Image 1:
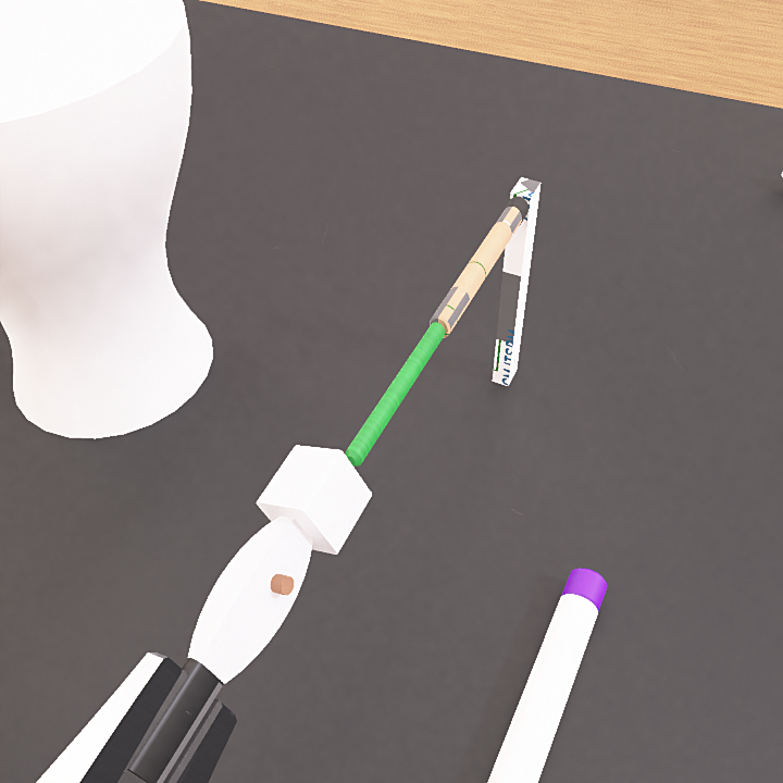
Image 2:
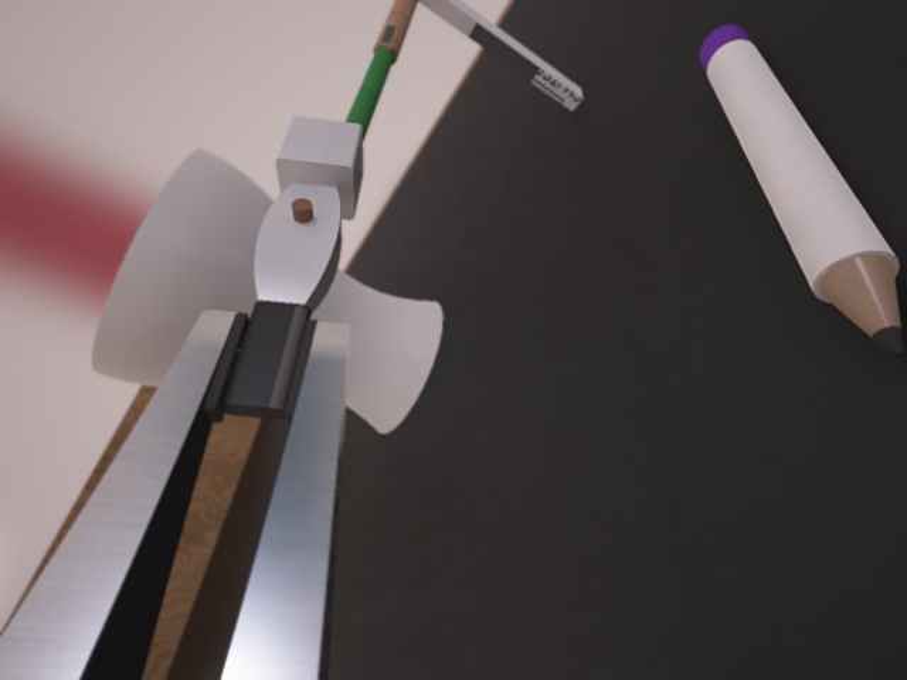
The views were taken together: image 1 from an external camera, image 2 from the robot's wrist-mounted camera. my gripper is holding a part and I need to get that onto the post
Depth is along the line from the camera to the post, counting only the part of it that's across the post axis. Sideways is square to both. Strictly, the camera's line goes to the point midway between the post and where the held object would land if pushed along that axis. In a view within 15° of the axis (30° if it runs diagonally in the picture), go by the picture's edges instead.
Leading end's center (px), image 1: [334, 469]
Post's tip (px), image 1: [351, 461]
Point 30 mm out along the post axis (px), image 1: [290, 553]
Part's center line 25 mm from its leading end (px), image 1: [281, 553]
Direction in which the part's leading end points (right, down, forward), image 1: [0.44, -0.71, 0.54]
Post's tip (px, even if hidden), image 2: [350, 140]
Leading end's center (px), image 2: [329, 147]
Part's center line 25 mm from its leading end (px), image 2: [311, 210]
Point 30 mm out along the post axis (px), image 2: [323, 207]
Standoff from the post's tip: 0.69 cm
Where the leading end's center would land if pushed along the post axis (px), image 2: [335, 134]
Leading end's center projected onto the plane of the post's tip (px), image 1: [347, 450]
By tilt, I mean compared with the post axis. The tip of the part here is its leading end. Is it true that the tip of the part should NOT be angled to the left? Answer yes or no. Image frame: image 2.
yes
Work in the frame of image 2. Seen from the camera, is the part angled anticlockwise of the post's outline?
Yes
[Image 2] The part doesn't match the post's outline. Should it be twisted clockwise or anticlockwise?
clockwise
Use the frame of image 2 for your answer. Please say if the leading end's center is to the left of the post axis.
Yes
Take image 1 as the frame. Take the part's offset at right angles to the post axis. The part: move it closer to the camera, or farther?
Farther
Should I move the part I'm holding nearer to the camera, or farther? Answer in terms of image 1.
I should move it farther.
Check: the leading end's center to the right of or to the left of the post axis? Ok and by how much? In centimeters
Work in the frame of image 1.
0.24 cm left
